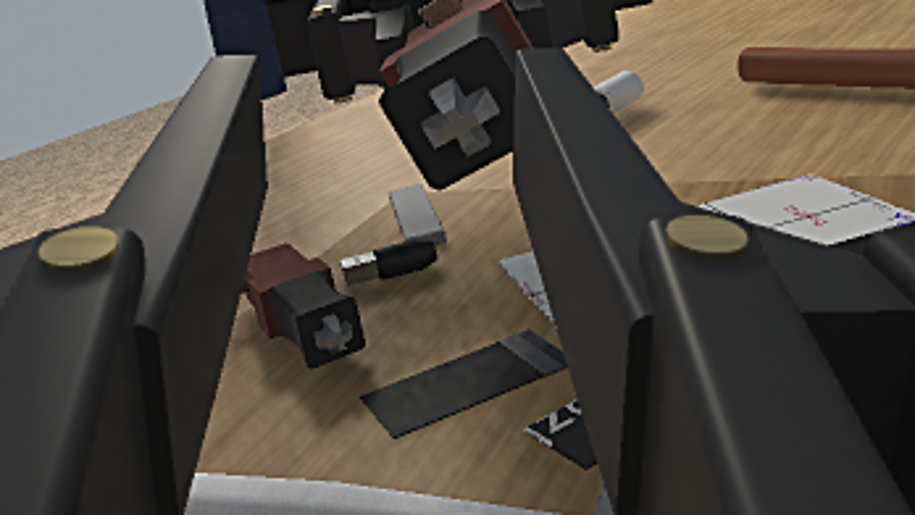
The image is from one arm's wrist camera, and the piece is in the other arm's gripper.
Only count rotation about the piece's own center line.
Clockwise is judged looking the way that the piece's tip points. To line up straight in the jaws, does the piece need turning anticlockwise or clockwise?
Anticlockwise
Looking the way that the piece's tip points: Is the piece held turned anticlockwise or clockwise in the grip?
Clockwise
